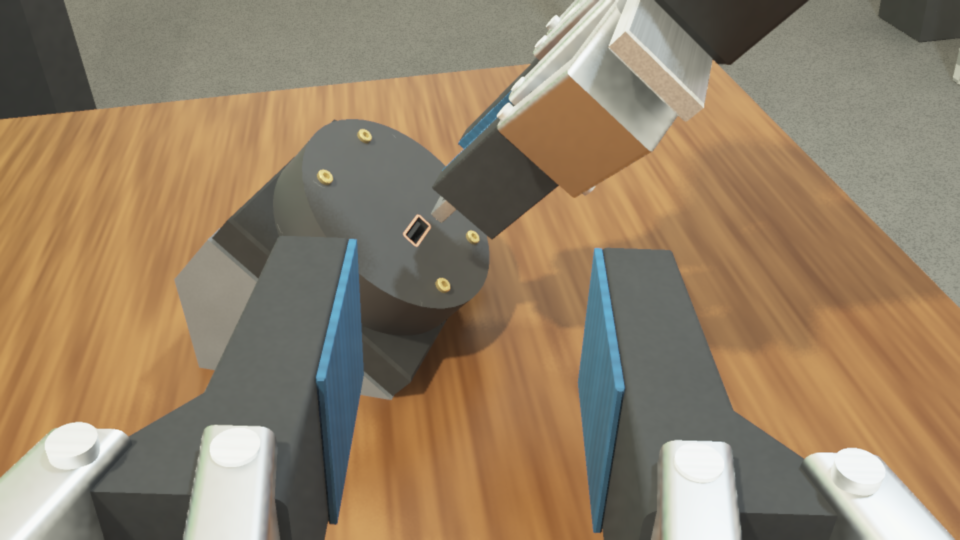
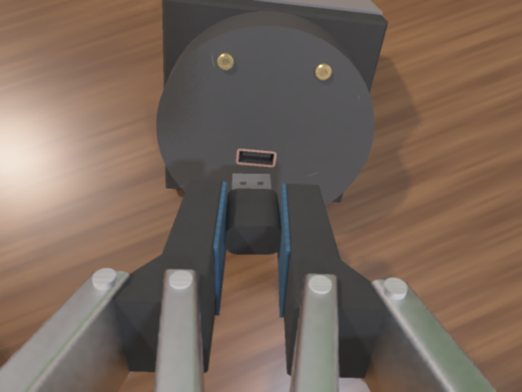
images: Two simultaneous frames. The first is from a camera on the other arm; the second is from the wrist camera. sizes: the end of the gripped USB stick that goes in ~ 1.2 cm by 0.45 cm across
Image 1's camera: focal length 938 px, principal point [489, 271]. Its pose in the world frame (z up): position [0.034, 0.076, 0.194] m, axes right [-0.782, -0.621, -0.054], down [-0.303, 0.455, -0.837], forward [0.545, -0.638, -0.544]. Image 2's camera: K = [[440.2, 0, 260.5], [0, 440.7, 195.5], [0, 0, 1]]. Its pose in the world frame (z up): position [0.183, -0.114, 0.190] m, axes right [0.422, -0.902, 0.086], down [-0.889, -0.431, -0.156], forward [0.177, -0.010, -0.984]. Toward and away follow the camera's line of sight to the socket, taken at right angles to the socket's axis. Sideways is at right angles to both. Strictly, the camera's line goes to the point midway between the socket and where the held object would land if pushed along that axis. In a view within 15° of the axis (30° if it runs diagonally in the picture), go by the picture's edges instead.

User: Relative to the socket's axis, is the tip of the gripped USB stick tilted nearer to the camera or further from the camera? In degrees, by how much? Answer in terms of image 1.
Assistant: Nearer, 2°
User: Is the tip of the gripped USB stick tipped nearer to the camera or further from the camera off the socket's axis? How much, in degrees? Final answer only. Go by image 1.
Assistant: Nearer, 2°
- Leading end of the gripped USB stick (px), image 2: [251, 179]
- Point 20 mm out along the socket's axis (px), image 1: [454, 195]
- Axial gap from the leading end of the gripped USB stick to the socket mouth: 14 mm
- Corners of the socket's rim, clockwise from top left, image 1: [418, 216], [429, 226], [415, 245], [404, 234]
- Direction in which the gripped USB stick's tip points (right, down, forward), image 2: [-0.04, -0.58, 0.81]
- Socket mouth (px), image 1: [417, 230]
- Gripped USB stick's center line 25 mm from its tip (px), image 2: [253, 229]
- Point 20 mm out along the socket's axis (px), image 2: [256, 190]
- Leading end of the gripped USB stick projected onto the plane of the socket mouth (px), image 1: [415, 233]
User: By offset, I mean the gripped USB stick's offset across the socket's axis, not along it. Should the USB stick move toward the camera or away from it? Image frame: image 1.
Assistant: away
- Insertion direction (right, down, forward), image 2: [-0.01, -0.58, 0.82]
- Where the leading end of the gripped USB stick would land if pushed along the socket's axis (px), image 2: [251, 157]
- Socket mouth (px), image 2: [256, 158]
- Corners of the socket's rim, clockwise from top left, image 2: [239, 150], [274, 153], [272, 165], [238, 162]
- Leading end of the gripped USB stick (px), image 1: [440, 209]
